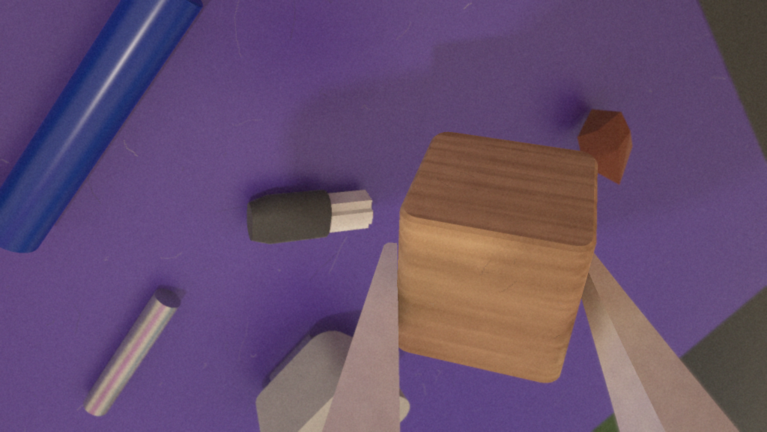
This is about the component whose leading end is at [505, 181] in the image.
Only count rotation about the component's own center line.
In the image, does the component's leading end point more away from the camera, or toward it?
Toward

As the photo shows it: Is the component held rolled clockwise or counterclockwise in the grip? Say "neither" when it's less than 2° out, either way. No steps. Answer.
Clockwise

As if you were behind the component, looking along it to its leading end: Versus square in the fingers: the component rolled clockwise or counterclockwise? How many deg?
15° counterclockwise

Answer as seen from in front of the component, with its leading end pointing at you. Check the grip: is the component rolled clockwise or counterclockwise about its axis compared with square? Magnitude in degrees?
15° clockwise

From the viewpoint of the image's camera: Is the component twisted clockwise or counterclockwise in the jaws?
Clockwise
